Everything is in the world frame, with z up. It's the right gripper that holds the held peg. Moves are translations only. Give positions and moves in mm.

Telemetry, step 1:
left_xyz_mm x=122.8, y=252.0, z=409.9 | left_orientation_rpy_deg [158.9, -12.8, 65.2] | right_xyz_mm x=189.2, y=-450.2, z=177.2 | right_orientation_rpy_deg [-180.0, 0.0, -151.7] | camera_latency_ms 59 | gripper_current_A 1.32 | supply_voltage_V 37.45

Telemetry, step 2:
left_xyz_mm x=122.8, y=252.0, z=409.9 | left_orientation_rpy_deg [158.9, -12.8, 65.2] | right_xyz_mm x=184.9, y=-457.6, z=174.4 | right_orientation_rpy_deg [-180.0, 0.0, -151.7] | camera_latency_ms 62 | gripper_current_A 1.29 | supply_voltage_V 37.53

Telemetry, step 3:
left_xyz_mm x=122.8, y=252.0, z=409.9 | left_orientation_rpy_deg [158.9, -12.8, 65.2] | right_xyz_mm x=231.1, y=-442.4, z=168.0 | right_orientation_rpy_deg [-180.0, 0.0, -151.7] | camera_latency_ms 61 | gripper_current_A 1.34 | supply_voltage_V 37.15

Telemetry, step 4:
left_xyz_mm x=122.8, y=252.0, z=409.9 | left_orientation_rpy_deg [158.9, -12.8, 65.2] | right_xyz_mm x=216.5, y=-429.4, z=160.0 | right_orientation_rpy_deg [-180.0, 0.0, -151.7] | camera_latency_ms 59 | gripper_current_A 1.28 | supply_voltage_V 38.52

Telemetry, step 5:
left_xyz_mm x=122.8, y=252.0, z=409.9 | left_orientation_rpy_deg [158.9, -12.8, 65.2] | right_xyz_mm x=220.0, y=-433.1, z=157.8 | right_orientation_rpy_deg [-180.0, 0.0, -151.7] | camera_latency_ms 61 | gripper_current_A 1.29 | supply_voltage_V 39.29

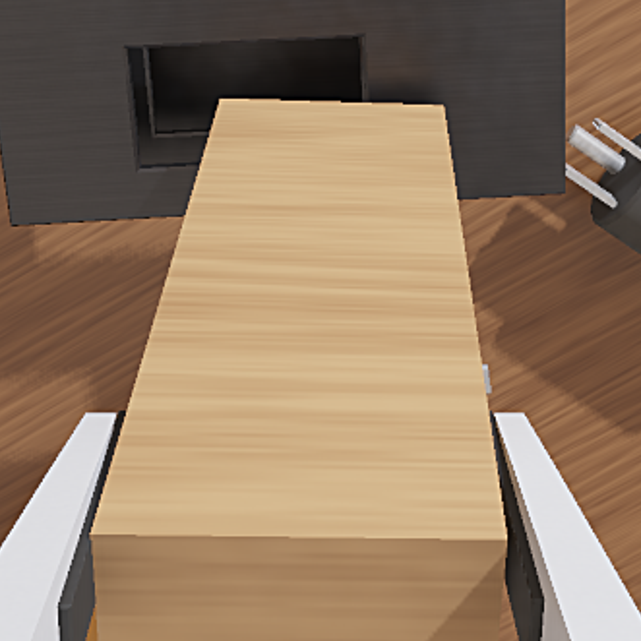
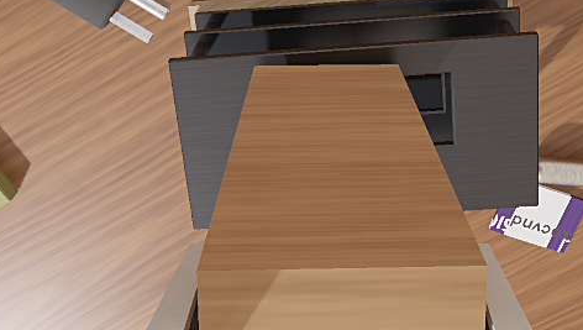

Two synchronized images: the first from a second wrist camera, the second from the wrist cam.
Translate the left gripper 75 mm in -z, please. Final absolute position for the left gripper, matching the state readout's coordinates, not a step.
x=122.8, y=252.0, z=334.9

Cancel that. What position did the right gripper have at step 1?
x=189.2, y=-450.2, z=177.2

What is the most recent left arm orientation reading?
[158.9, -12.8, 65.2]

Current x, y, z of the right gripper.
x=220.0, y=-433.1, z=157.8
